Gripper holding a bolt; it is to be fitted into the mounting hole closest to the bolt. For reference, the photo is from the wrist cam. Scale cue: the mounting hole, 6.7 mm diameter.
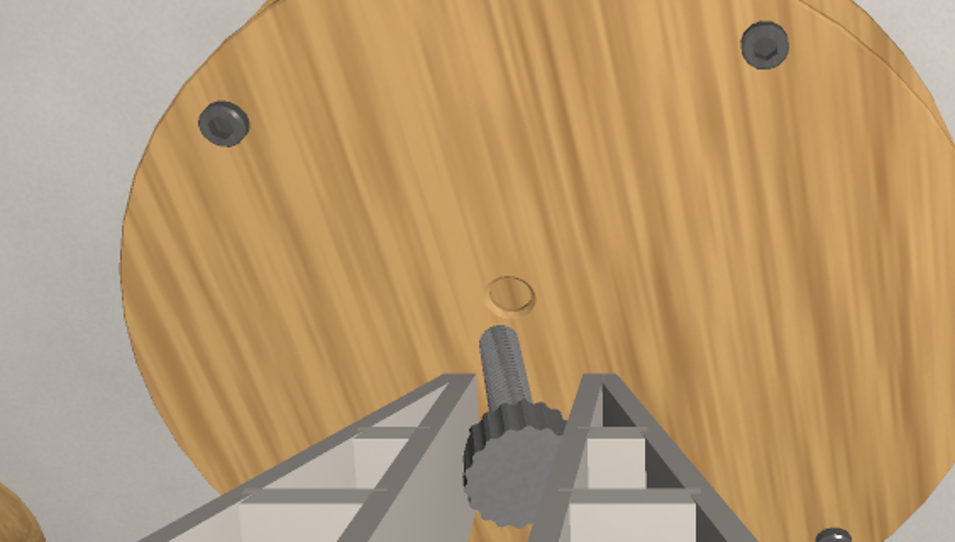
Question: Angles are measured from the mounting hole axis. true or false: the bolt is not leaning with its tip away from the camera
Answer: false
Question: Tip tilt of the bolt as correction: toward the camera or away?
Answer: As correction, the tip should be tilted 13° toward the camera.
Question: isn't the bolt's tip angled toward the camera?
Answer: no
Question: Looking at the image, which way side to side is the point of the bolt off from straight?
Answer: Left
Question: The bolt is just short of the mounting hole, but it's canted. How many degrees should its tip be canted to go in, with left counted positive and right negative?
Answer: -12°
